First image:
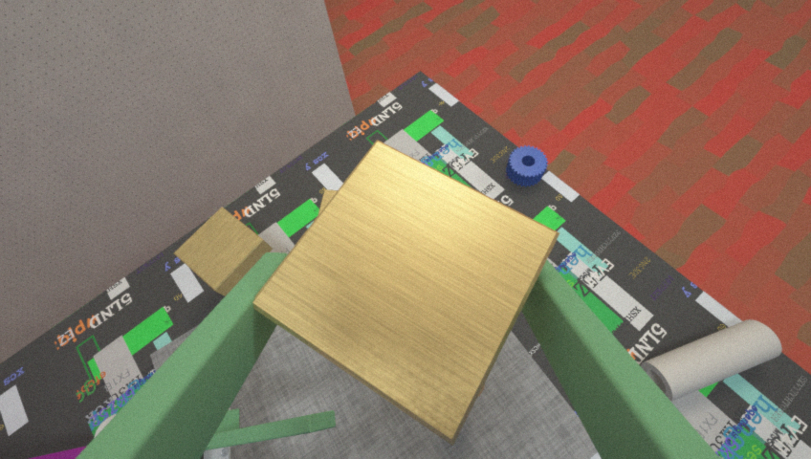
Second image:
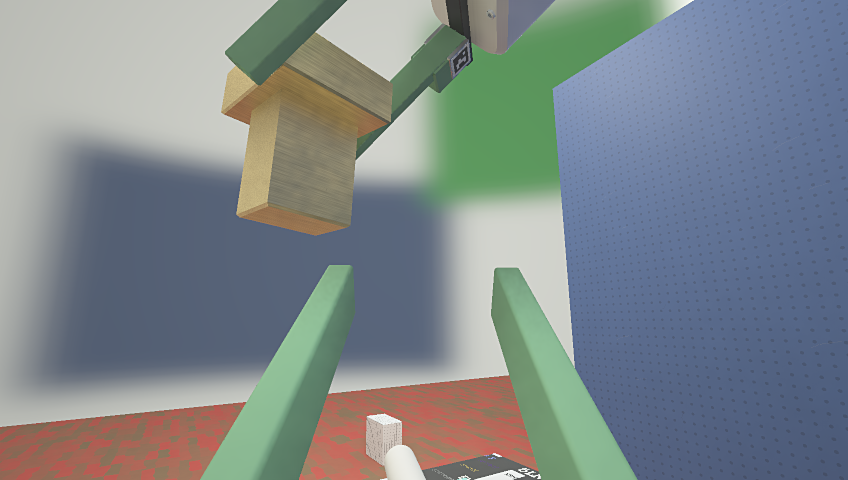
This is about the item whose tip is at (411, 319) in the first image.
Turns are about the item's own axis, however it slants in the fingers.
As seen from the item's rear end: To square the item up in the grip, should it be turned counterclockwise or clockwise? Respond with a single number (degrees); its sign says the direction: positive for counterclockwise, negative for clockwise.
31
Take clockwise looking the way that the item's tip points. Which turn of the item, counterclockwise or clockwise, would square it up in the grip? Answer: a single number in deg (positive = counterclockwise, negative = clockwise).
31
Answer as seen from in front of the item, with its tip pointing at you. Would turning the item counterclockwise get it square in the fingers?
no
